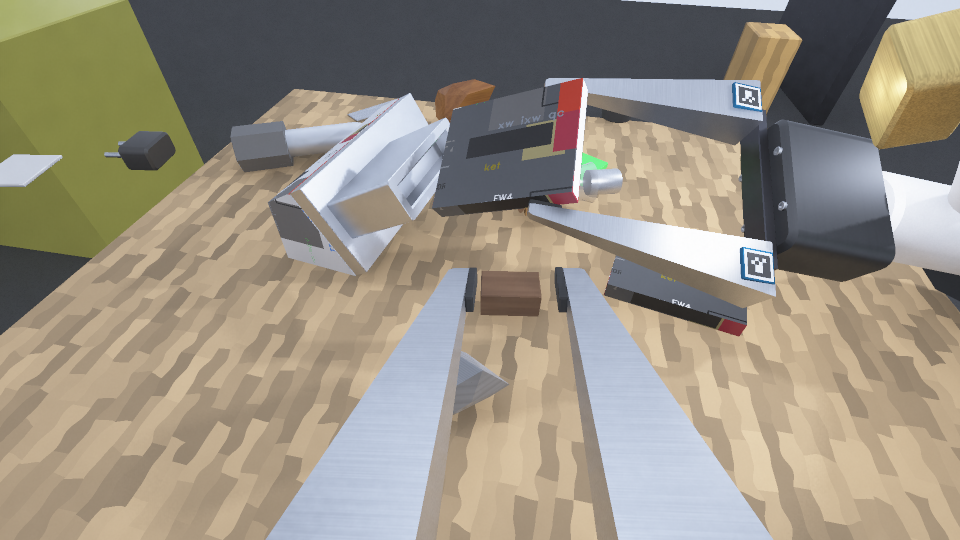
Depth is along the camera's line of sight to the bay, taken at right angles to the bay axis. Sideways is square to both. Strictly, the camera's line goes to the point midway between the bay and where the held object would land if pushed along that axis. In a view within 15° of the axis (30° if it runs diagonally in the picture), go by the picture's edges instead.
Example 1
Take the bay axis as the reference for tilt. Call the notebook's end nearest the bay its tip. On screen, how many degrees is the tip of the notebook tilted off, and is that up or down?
9°, up
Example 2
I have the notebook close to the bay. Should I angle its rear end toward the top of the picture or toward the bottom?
Top
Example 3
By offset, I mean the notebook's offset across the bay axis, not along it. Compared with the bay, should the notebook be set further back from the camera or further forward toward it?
Further back
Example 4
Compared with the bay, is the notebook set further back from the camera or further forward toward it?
Further forward
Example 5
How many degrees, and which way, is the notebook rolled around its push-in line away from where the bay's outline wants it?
28° counterclockwise.
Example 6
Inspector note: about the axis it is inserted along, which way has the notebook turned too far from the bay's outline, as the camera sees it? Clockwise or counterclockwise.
counterclockwise
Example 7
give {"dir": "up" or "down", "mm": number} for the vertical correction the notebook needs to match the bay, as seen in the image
{"dir": "up", "mm": 2}
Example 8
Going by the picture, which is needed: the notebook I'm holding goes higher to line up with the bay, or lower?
higher
